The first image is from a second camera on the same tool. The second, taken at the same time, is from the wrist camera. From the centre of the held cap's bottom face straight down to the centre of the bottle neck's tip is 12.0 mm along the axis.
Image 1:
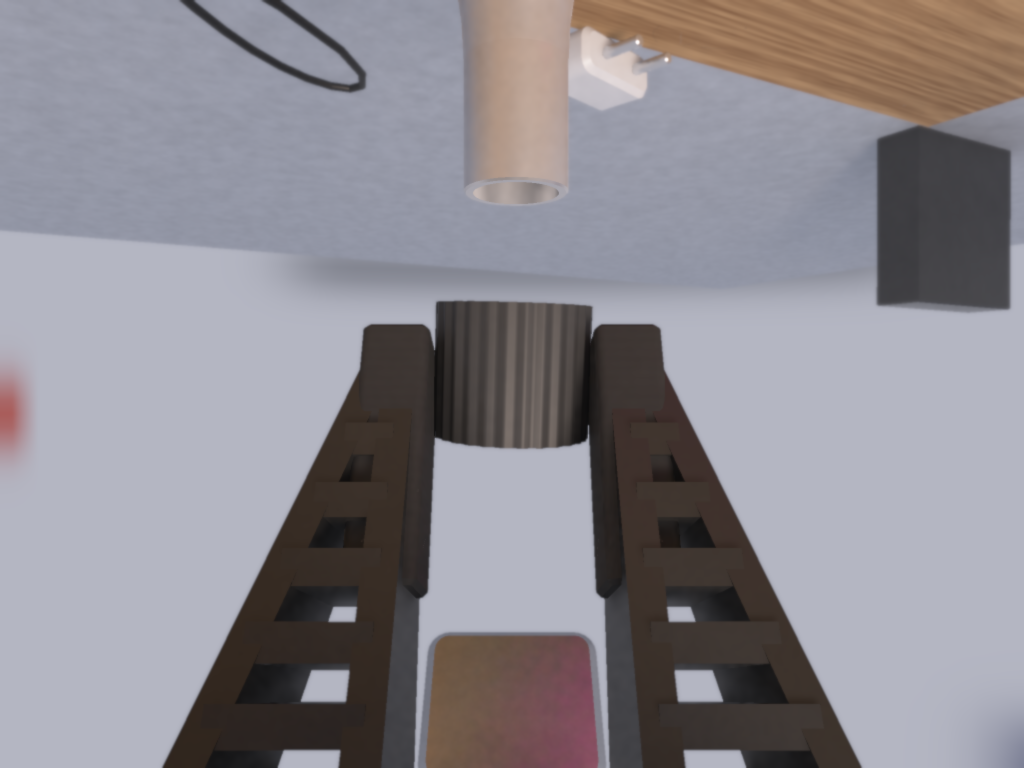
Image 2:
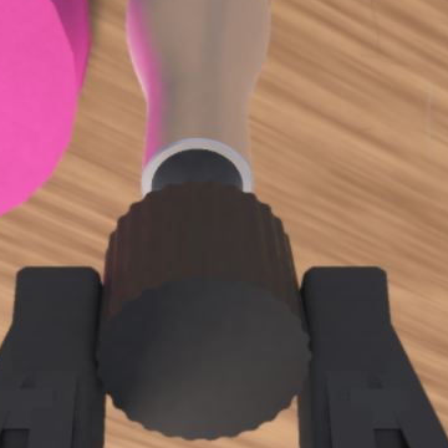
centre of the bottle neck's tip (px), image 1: [516, 193]
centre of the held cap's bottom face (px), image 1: [514, 304]
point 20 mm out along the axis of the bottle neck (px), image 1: [515, 377]
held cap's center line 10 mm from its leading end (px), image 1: [511, 395]
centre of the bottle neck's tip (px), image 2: [197, 189]
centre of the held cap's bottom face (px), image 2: [198, 262]
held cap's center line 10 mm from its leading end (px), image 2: [202, 329]
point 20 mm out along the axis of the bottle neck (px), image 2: [196, 319]
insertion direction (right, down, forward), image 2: [0.00, -0.68, 0.73]
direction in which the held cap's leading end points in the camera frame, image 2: [-0.03, -0.62, 0.78]
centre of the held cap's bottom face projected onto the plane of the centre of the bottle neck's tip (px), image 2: [199, 189]
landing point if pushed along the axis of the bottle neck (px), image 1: [514, 193]
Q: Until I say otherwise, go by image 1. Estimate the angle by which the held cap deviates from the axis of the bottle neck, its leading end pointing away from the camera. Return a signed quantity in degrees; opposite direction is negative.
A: -4
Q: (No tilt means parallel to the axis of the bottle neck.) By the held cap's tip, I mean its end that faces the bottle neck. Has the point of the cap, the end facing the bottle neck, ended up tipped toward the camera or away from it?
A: Toward the camera
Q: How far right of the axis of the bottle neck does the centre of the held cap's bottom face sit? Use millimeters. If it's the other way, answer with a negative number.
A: -0.2
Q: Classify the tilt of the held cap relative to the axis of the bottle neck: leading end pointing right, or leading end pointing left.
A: right
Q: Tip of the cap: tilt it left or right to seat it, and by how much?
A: Left by 2°
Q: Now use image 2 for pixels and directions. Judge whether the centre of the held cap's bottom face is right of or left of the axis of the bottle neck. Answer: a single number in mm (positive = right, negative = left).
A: 0.2
